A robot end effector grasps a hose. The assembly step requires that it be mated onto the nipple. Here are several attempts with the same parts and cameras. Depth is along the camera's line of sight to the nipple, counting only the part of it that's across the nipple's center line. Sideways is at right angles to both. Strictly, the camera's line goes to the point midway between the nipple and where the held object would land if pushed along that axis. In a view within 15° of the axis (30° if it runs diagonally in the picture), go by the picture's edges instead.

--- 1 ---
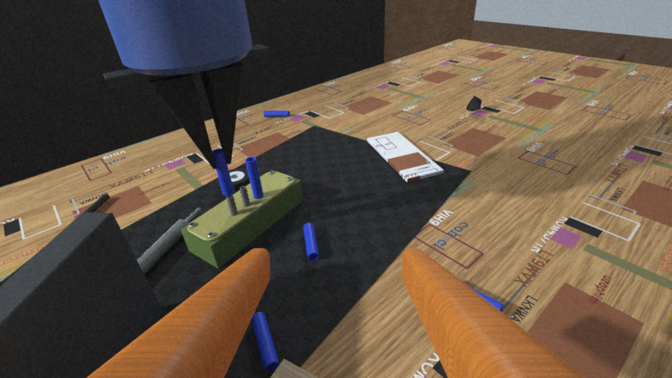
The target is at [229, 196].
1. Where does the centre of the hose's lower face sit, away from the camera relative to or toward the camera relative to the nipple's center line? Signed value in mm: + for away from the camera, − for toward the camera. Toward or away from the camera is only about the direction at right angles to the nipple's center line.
0.0
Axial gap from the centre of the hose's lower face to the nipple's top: 3.0 mm

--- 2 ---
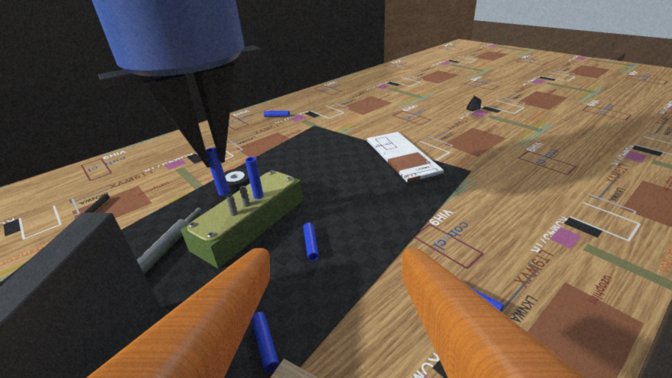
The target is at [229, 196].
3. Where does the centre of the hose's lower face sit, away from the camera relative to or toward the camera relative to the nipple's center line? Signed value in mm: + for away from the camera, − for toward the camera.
3.8
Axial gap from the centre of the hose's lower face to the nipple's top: 1.7 mm

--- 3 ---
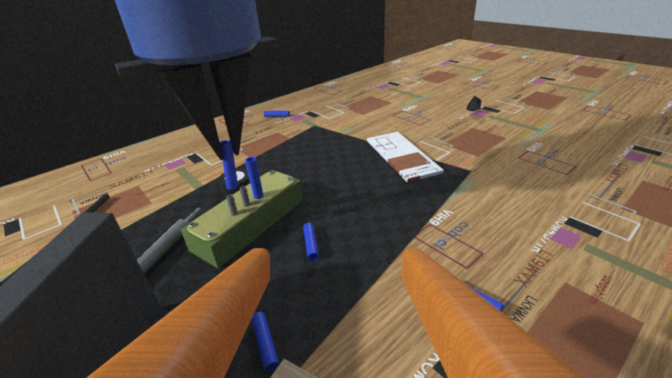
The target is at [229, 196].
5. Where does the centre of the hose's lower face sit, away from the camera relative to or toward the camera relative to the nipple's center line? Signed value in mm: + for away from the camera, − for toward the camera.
0.8
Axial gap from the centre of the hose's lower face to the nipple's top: 6.7 mm

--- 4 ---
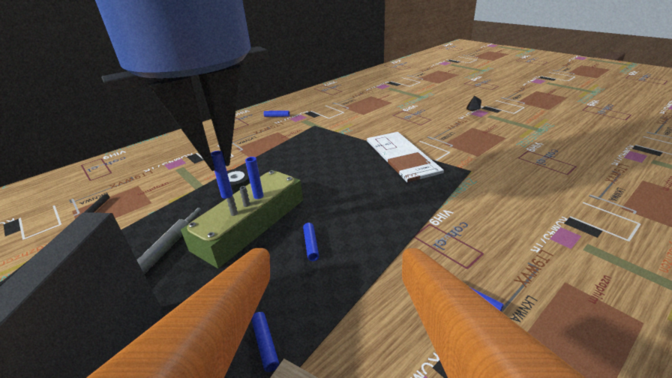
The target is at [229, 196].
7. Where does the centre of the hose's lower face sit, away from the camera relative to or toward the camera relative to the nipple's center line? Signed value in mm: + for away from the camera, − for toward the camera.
-1.0
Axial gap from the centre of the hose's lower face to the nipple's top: 1.8 mm

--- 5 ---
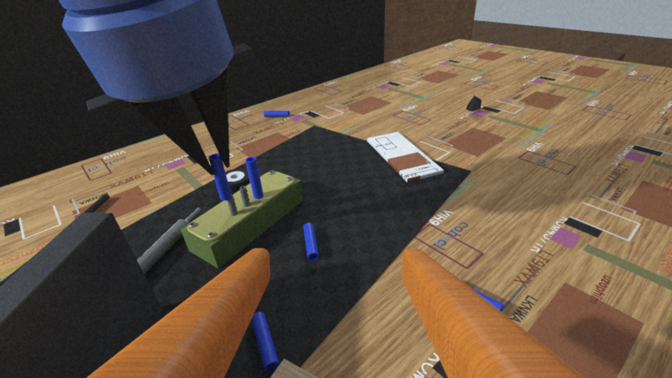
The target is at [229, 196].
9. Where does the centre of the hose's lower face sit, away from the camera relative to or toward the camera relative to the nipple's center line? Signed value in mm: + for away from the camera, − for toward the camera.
-0.9
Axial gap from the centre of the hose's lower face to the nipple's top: 0.1 mm
